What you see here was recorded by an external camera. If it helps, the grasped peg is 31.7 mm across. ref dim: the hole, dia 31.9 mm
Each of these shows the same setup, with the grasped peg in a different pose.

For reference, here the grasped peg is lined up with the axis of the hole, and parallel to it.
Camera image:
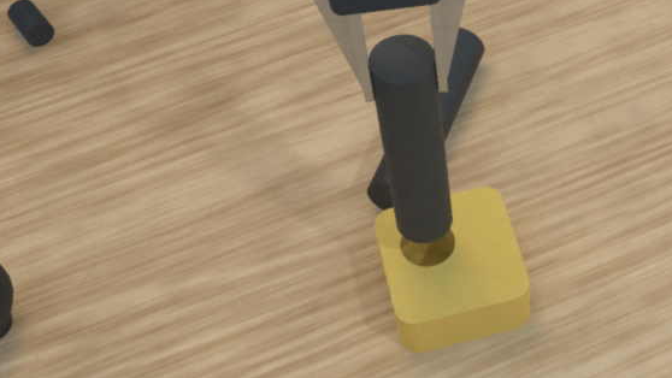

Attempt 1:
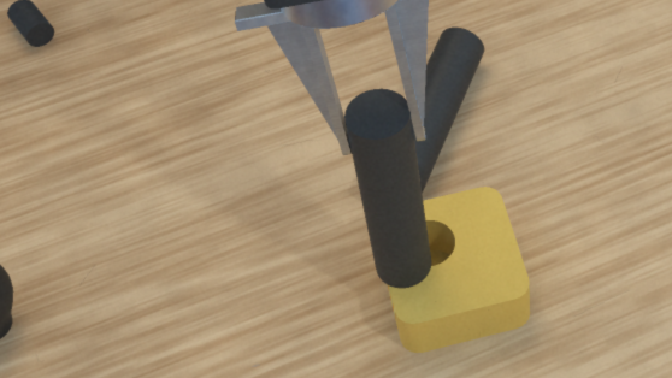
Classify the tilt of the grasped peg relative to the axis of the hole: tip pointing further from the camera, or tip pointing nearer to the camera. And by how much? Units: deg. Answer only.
0°
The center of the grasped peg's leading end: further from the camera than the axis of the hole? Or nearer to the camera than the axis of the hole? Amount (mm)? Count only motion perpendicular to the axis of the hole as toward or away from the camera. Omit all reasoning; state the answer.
11.5 mm nearer
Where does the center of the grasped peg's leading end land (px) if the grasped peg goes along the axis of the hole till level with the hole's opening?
(403, 264)
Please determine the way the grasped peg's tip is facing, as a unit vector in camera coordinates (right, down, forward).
[0.02, 0.64, 0.77]

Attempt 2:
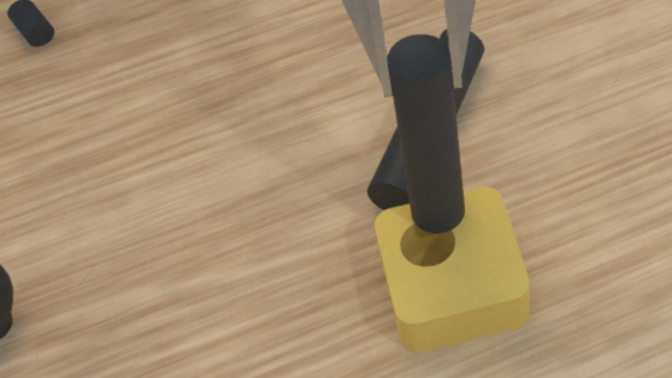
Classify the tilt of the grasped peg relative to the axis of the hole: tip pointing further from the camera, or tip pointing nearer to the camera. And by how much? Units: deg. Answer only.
0°
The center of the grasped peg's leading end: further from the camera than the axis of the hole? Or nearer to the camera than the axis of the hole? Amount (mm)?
21.2 mm further
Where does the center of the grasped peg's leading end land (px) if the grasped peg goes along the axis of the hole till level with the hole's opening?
(438, 211)
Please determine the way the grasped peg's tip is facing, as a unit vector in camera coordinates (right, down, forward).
[0.02, 0.64, 0.77]

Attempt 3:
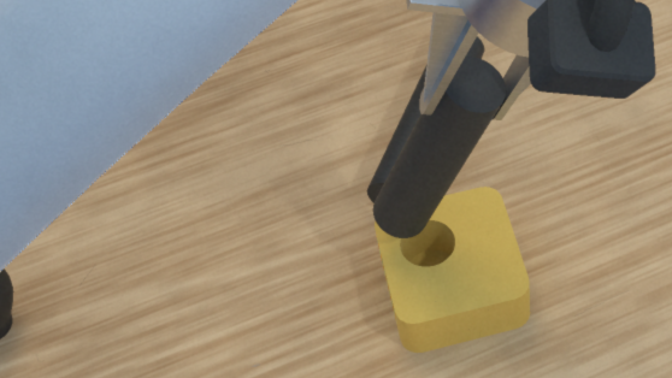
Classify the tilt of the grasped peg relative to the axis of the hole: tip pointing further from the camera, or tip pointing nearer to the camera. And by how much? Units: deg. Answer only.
10° further
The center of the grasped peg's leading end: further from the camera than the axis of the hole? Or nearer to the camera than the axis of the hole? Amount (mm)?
6.5 mm further
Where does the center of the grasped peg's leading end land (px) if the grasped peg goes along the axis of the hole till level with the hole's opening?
(404, 237)
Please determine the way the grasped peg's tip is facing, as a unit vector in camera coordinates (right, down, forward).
[-0.33, 0.52, 0.78]
